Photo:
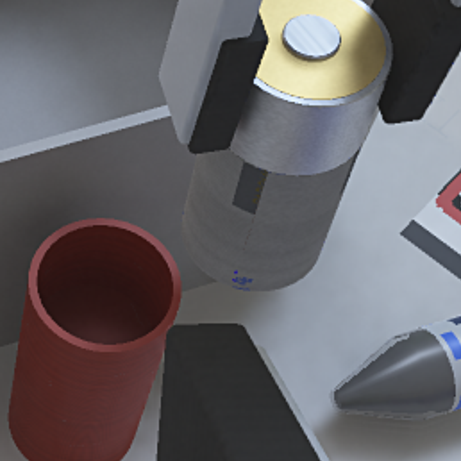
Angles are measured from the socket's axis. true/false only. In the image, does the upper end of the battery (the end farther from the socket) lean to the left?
true
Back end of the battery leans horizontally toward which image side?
Left
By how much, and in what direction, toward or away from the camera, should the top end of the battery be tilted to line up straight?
4° toward the camera
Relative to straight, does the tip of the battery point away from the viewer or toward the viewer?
toward
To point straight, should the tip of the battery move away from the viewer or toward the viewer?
away
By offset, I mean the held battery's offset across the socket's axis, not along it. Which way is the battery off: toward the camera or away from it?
Away from the camera, 9 mm.
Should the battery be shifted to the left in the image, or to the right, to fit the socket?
It should be shifted to the left.
